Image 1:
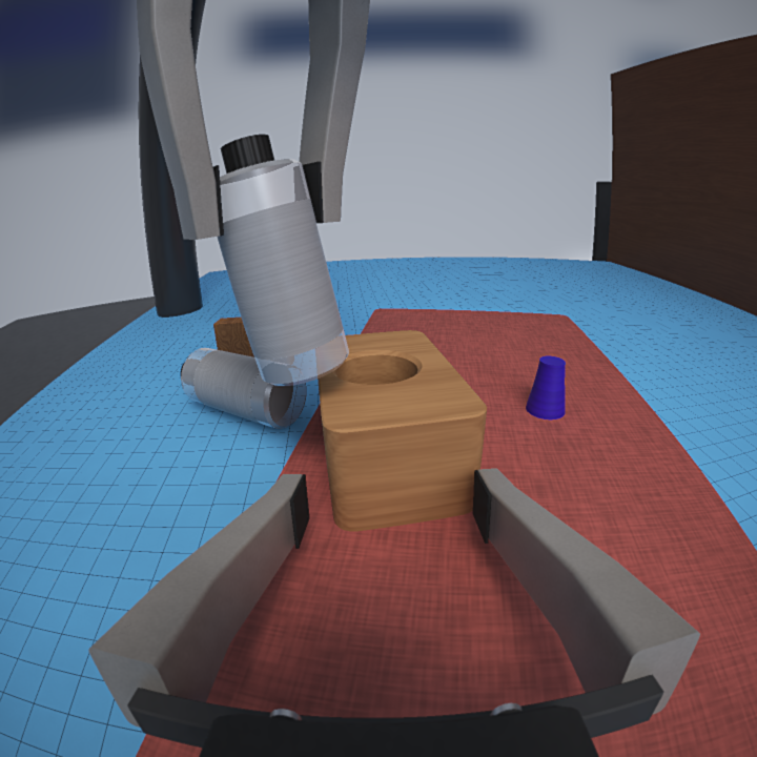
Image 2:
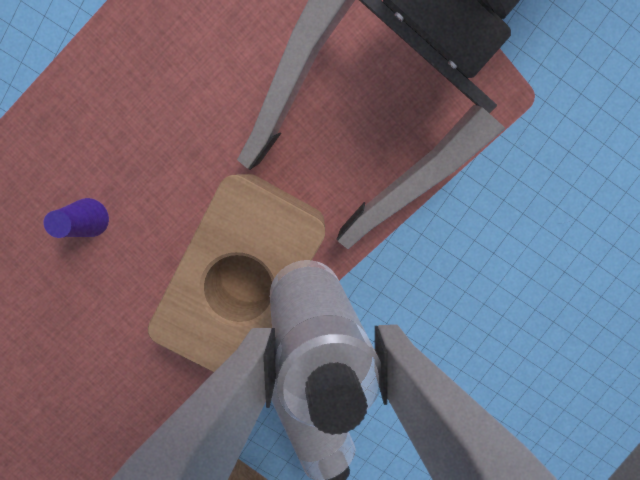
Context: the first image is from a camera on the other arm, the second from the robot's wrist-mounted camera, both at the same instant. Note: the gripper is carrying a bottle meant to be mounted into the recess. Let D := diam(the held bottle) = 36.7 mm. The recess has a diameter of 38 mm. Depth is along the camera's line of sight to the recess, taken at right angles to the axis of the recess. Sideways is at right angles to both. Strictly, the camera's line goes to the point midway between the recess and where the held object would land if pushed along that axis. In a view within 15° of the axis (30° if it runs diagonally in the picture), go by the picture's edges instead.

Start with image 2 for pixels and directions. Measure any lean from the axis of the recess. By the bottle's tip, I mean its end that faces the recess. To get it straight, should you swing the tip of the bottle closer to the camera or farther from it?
farther
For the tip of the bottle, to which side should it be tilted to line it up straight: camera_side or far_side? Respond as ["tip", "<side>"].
["tip", "far_side"]
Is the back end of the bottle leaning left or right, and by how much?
Right, 11°
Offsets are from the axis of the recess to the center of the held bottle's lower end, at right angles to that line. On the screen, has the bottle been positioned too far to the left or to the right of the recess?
It has been positioned too far to the right.
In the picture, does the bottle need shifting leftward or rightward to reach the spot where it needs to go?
It needs shifting leftward.
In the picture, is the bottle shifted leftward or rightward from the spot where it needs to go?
It's shifted rightward.
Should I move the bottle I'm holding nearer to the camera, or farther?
I should move it farther.
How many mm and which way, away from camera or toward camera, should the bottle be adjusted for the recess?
16.0 mm away from the camera.
